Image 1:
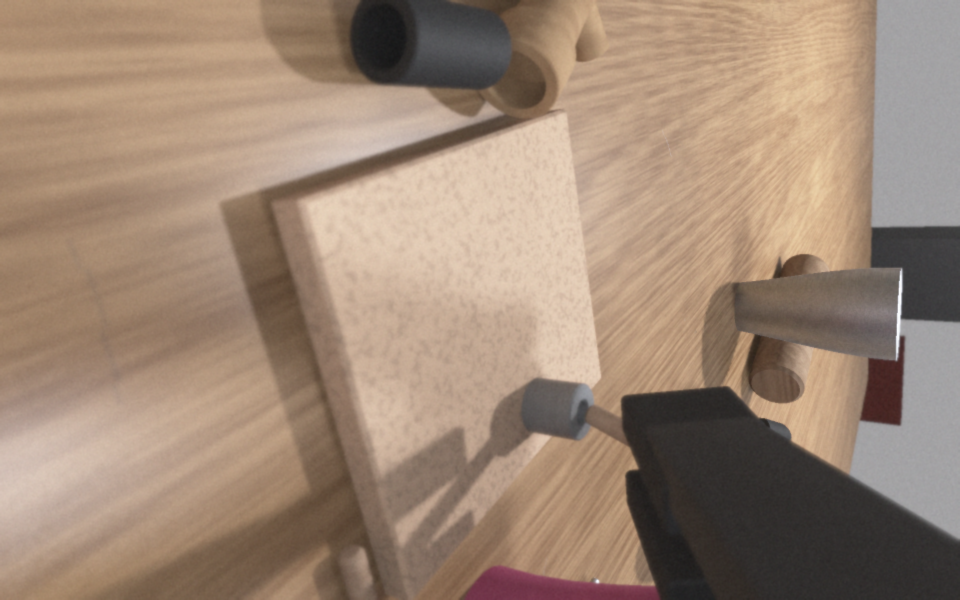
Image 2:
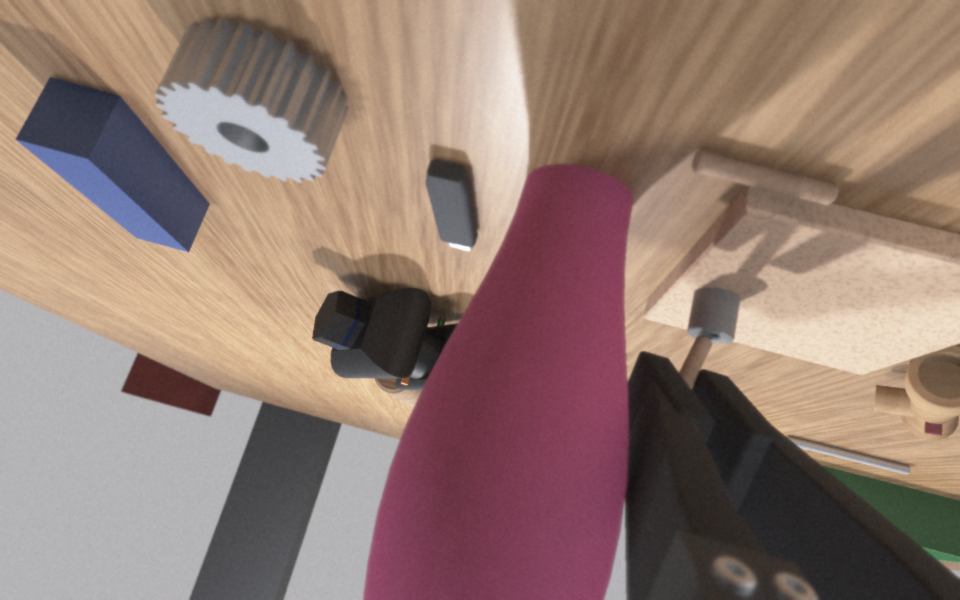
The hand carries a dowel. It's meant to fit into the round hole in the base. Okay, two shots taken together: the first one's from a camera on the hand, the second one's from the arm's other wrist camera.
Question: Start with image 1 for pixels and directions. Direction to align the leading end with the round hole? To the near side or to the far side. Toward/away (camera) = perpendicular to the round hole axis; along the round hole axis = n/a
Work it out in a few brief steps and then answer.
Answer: Image 1: leading end at (588, 412), round hole at (582, 412)
Image 2: leading end at (705, 339), round hole at (710, 336)
Let g be the gap along the axis, d the offset away from image 1's camera, and s the offset downward in image 1
s ≈ -0.2 mm
In image 1 it looks 1.3 mm out along the axis: 0.91 g + 0.42 d = 1.3
In image 2 it looks -1.1 mm across the axis (right is positive): -0.77 d - 0.64 s = -1.1
Solving: g = 0.7 mm, d = 1.6 mm
Answer: Near side
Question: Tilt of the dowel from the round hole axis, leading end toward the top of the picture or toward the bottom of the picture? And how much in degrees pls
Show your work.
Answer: Leading end at (588, 412)
10 mm back along its center line: (628, 433)
If it were straight, that would be at (631, 418)
The difference has a component of 15.5 px toward the bottom of the picture
At about 4.76 px/mm, that's 15.5 / 4.76 = 3.3 mm
Its rear end leans asin(3.3 / 10) = 19° that way, so its leading end points toward the top of the picture
Answer: 19° up
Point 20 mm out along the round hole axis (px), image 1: (672, 425)
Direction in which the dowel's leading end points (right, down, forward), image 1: [-0.76, -0.37, 0.54]
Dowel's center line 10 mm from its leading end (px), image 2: (691, 367)
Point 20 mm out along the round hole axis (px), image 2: (698, 406)
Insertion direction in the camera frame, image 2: [0.25, -0.92, 0.30]
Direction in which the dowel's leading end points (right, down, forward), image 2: [0.52, -0.75, 0.41]
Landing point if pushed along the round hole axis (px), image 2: (705, 336)
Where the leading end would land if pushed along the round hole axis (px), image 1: (585, 411)
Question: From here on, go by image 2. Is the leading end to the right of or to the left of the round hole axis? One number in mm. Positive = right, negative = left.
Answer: -1.1
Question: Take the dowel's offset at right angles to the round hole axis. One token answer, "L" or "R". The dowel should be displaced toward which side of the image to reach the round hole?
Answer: R
